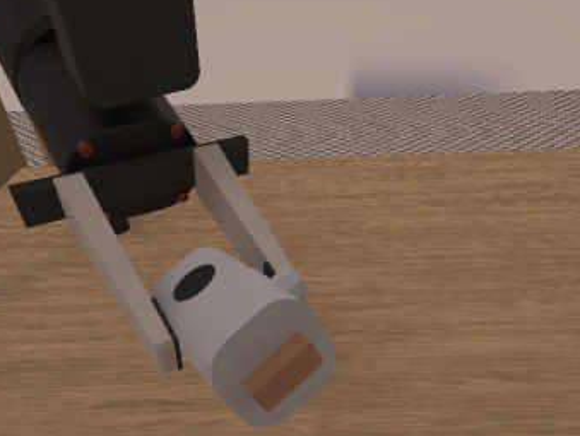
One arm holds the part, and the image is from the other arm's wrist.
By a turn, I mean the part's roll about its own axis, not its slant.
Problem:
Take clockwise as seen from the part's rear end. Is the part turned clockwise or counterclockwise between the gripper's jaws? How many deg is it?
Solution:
Clockwise, 24 degrees

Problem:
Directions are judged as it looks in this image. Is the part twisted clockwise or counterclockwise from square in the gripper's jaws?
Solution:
Counterclockwise
